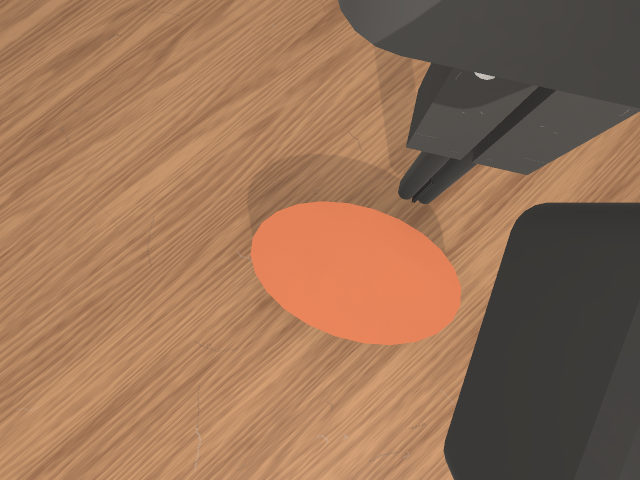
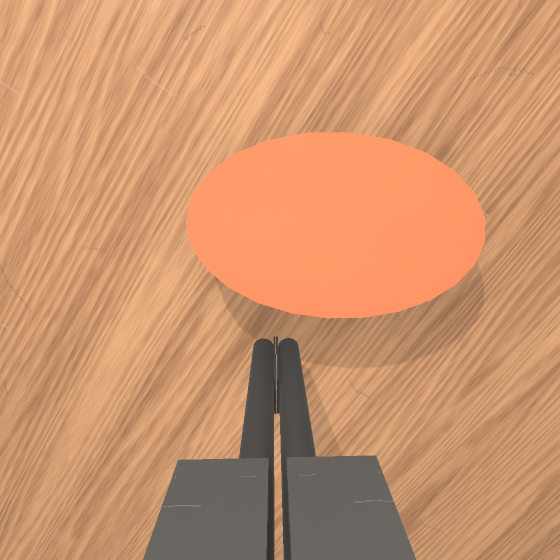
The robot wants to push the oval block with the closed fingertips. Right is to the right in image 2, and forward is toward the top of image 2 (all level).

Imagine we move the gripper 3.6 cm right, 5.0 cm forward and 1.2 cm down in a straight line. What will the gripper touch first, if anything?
The oval block
